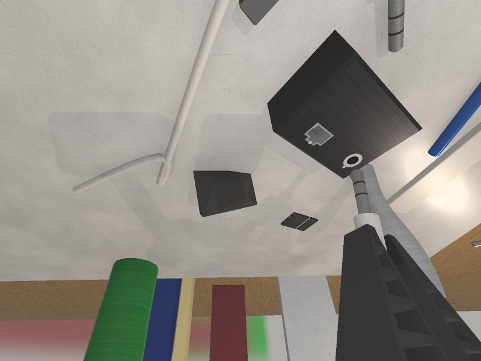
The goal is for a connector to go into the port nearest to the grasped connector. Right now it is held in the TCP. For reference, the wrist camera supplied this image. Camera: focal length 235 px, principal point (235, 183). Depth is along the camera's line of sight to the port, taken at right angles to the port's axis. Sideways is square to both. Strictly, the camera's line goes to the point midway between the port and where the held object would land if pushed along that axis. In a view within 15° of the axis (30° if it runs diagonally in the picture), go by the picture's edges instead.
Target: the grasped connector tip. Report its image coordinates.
(356, 171)

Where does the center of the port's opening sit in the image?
(352, 160)

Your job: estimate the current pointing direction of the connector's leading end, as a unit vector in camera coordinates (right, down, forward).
[0.10, -0.85, 0.52]

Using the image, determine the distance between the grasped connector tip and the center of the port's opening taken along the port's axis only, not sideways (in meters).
0.0084 m

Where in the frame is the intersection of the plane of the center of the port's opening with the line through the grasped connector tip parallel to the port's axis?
(351, 161)

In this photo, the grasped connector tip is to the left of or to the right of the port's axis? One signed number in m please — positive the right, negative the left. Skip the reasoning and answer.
-0.0008

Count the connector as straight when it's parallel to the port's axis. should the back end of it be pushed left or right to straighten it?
right

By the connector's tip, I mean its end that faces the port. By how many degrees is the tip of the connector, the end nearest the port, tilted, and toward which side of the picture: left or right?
12° to the right

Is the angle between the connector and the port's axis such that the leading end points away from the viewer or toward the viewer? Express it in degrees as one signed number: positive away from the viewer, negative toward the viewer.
-4

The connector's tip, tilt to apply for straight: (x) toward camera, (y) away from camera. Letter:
y
